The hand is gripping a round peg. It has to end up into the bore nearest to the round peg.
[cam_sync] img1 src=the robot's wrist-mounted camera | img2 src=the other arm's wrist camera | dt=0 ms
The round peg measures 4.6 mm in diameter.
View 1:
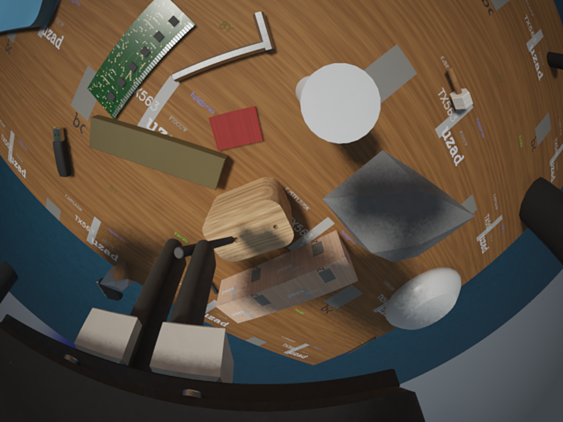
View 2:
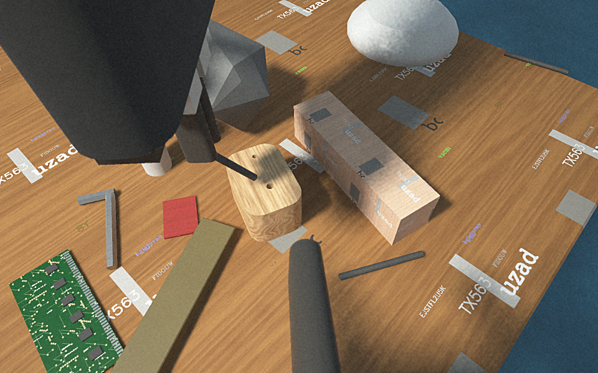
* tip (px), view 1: x=231, y=239
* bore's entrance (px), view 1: x=236, y=240
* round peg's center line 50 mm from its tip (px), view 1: x=189, y=250
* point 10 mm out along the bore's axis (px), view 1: x=234, y=249
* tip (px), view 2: x=255, y=177
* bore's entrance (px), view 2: x=270, y=186
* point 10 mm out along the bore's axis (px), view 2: x=268, y=176
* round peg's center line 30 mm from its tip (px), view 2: x=221, y=159
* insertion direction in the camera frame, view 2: [0.02, 0.60, 0.80]
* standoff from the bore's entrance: 11 mm
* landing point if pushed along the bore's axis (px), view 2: x=256, y=187
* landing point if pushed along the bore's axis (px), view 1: x=233, y=229
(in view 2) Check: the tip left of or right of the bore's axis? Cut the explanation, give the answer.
left
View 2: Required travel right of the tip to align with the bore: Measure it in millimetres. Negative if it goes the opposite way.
+9
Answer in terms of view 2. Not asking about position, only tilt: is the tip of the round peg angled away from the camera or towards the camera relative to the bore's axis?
away
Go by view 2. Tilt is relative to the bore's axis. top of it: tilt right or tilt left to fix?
right
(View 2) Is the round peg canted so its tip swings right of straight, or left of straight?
Right
